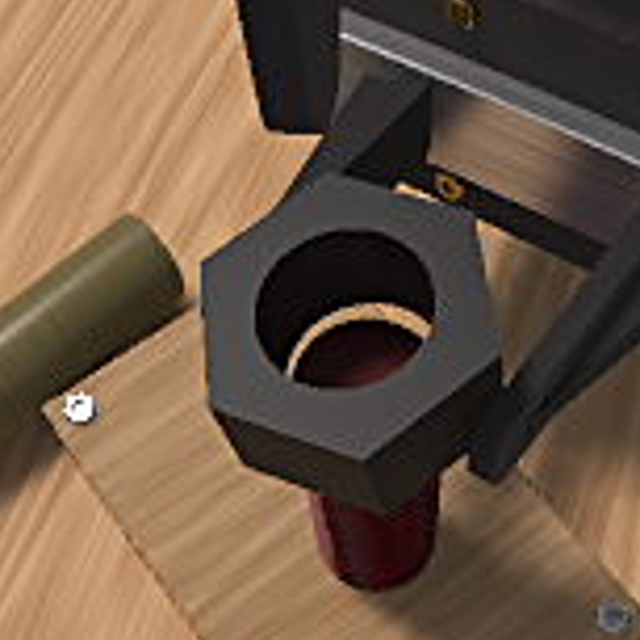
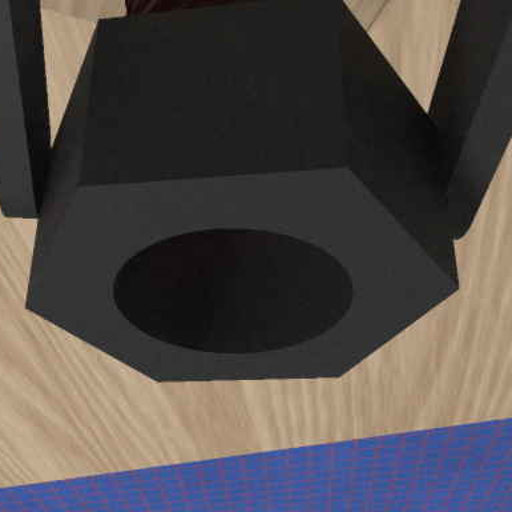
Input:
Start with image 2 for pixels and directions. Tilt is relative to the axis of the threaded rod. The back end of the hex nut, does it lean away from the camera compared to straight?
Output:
Yes

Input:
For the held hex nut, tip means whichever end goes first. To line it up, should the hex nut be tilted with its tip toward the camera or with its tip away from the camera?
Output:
Tilt it 3° with its tip away from the camera.

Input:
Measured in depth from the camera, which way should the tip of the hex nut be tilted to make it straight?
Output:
Away from the camera

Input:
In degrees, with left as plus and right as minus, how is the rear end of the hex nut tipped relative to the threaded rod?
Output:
+7°

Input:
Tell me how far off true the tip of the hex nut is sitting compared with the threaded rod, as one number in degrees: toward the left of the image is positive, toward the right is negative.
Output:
-7°

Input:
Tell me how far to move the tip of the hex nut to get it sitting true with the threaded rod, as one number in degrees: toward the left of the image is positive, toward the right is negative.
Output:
7°
